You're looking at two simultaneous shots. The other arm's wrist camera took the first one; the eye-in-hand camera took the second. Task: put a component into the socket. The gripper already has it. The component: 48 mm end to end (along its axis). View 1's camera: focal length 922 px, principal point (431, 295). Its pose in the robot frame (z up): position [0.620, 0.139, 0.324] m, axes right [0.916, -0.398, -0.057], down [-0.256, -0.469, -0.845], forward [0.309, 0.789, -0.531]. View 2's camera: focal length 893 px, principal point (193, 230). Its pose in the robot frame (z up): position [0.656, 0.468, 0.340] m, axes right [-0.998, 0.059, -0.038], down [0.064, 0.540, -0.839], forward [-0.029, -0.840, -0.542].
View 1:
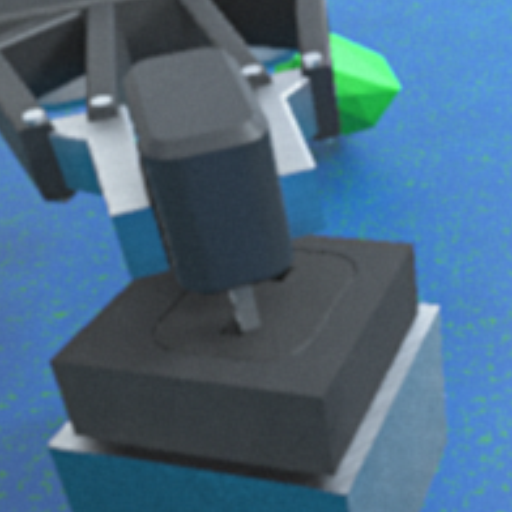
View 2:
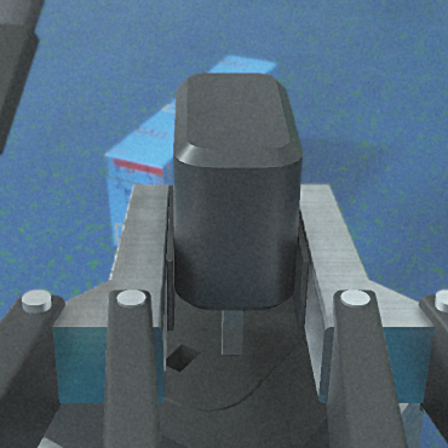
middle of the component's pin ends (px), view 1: (238, 294)
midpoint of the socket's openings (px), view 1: (258, 298)
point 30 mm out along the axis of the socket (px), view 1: (236, 176)
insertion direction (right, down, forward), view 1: [0.06, 0.85, 0.53]
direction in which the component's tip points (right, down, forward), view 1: [0.07, 0.80, 0.60]
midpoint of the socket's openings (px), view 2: (210, 330)
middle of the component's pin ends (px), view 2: (229, 317)
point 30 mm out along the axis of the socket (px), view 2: (206, 213)
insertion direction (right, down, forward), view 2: [0.04, 0.84, 0.54]
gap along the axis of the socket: 2.7 mm
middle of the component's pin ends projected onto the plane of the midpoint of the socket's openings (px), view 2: (230, 326)
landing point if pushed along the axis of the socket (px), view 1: (240, 304)
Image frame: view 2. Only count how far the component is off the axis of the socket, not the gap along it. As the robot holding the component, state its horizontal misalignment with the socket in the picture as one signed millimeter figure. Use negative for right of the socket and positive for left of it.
-4.2 mm
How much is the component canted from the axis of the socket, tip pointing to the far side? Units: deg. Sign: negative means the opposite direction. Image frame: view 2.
-4
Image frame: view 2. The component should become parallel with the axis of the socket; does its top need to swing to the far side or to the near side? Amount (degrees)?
near side, 4°
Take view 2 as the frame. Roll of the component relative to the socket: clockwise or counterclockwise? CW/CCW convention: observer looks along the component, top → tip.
counterclockwise
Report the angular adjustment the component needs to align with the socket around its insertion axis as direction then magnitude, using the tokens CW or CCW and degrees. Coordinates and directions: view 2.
CW 36
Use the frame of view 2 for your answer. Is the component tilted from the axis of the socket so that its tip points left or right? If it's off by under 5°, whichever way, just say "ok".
ok
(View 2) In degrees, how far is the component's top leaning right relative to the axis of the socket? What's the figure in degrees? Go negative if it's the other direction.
+2
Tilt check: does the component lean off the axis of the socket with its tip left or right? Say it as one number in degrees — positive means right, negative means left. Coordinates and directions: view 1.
+2
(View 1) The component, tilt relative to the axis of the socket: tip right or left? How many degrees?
right, 2°
